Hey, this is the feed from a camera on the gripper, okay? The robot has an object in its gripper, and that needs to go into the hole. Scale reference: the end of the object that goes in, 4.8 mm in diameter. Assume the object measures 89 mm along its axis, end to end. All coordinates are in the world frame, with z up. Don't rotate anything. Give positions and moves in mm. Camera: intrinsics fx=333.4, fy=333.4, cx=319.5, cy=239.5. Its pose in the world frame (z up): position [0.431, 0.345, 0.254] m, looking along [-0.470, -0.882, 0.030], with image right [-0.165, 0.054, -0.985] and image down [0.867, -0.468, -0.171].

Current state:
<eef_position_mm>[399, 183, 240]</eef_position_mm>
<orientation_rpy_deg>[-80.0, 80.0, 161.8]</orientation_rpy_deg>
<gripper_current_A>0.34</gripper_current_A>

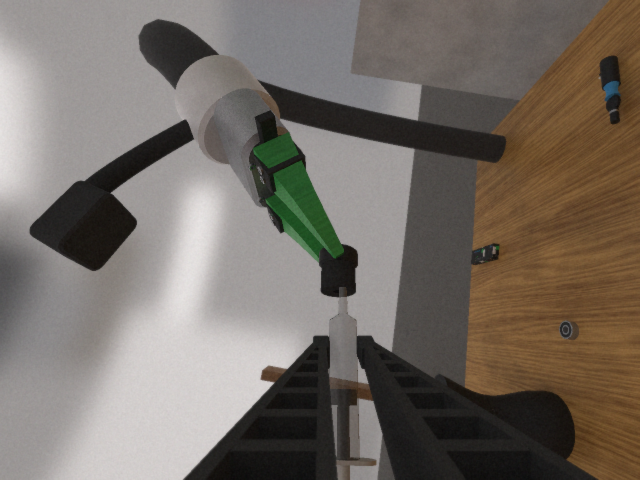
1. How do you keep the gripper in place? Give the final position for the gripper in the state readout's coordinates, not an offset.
[399, 183, 240]
